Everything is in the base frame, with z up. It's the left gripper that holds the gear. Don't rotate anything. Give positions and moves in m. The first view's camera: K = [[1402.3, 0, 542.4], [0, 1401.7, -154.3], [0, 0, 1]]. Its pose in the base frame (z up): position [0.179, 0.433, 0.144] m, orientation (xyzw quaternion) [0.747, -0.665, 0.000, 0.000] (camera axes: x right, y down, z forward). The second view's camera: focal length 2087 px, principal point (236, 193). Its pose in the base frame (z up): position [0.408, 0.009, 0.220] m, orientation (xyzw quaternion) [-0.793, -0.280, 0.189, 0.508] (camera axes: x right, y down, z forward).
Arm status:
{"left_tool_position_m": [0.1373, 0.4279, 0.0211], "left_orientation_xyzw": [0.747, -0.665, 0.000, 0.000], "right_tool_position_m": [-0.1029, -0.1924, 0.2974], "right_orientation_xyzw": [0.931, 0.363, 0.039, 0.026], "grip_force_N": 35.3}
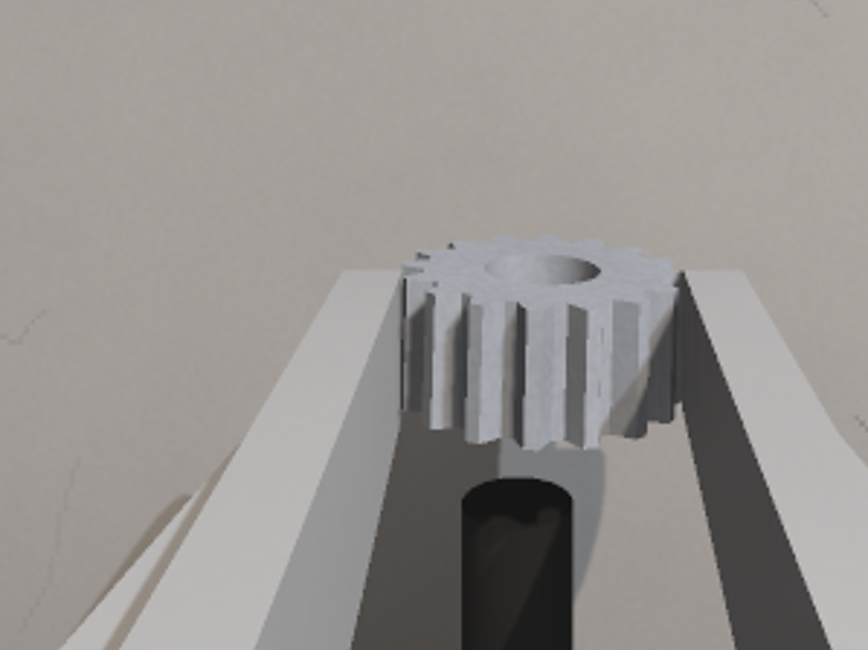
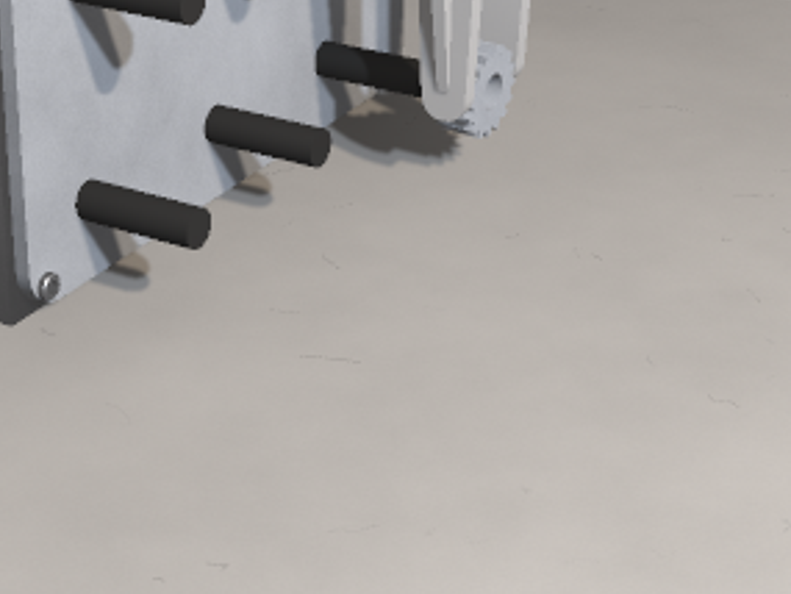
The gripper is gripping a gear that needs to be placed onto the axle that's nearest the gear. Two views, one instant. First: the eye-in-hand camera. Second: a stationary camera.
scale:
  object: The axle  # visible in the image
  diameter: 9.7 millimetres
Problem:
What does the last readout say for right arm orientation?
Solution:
[0.931, 0.363, 0.039, 0.026]
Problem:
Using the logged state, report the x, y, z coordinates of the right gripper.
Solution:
[-0.1029, -0.1924, 0.2974]
